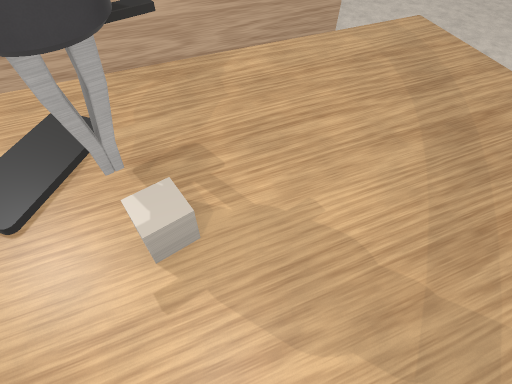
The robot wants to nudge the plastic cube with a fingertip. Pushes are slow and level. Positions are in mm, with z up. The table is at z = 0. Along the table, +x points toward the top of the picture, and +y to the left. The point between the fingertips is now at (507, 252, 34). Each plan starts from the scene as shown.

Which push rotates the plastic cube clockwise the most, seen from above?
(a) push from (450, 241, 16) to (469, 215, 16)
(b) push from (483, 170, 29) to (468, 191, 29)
(a)

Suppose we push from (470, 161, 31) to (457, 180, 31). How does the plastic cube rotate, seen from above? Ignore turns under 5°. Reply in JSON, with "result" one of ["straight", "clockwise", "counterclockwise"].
{"result": "clockwise"}

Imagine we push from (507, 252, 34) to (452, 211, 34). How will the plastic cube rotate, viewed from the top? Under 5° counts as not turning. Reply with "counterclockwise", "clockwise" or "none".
counterclockwise

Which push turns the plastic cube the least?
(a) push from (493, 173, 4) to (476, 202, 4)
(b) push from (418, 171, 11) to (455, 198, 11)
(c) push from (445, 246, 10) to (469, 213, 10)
(b)

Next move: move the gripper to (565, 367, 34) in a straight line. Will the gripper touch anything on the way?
No.

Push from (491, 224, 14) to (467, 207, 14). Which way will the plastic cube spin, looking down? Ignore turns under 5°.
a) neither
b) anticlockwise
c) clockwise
a

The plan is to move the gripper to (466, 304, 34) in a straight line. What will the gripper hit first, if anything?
Nothing

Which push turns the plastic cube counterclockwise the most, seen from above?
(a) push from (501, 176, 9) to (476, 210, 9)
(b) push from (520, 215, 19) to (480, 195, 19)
(a)

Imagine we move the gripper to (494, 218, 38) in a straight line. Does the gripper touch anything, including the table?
No

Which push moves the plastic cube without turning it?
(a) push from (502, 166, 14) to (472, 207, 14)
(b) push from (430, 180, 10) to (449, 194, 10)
(b)
